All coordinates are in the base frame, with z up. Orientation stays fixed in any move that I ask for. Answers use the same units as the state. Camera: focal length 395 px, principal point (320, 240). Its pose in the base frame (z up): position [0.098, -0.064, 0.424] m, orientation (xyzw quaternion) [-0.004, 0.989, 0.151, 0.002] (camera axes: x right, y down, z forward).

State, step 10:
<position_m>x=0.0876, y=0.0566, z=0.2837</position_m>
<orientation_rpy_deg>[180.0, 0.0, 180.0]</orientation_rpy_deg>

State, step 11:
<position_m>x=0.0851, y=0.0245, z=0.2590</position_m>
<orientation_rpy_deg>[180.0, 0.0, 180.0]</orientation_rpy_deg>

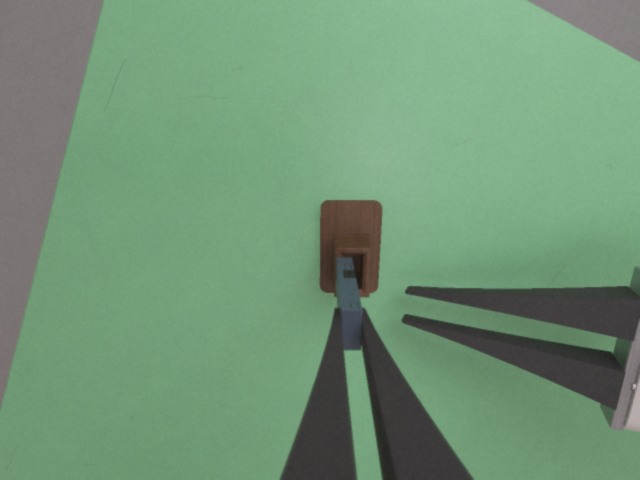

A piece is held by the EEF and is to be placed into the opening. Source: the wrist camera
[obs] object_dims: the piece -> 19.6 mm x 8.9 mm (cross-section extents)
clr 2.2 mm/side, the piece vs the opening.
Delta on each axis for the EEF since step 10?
x=-0.0025, y=-0.0321, z=-0.0247

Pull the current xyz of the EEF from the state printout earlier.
x=0.0851, y=0.0245, z=0.2590

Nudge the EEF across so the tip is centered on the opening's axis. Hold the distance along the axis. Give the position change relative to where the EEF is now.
x=-0.0061, y=0.0038, z=0.0000

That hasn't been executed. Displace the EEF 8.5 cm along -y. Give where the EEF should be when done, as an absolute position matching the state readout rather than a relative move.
x=0.0851, y=-0.0605, z=0.2590
